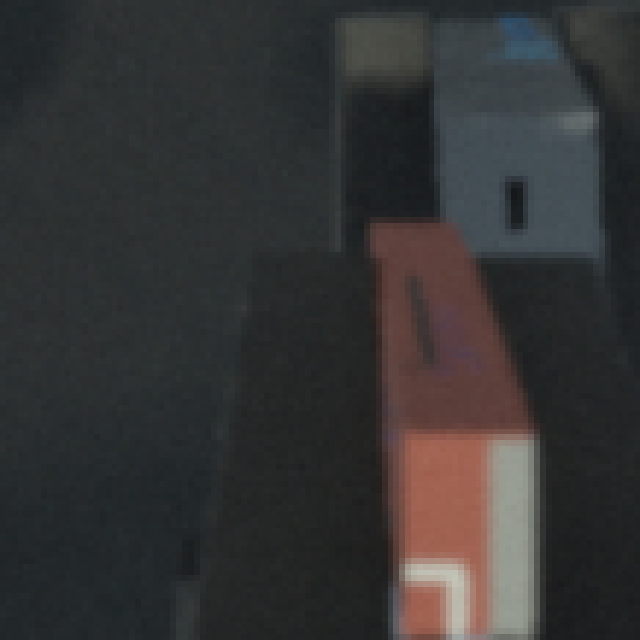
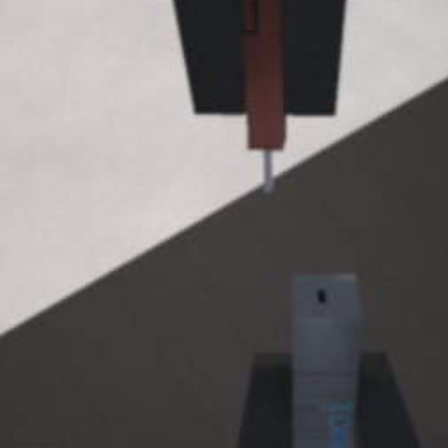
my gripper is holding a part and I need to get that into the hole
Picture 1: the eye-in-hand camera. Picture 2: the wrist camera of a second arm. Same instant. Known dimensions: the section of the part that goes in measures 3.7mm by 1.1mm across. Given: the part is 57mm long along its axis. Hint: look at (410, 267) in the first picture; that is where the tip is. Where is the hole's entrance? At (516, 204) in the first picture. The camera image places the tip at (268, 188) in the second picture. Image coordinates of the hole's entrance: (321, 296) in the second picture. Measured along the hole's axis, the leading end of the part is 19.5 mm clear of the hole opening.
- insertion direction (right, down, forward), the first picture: [-0.01, -0.14, 0.99]
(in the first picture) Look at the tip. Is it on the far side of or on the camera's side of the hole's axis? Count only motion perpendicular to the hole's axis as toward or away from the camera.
camera's side
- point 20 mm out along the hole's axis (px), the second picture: (325, 191)
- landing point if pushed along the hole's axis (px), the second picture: (269, 289)
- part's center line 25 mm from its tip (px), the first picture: (429, 355)
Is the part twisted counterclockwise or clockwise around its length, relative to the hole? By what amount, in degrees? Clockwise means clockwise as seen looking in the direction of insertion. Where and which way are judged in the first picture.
Can't tell exactly from this view: somewhere between 23 degrees clockwise and 7 degrees counterclockwise. I'd look again from closer, or from another side.
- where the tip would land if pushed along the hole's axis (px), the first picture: (397, 186)
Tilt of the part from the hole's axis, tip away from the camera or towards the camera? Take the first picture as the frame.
away
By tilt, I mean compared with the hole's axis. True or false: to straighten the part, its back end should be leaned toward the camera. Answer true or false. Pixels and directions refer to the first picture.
false
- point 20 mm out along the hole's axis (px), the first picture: (544, 290)
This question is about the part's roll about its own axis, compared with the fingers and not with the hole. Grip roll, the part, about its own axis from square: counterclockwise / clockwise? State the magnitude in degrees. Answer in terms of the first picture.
Hard to tell from this view: probably between 14 degrees clockwise and 16 degrees counterclockwise. A closer look or another angle would help.
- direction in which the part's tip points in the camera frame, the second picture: [0.00, 0.92, 0.39]
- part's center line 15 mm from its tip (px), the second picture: (267, 94)
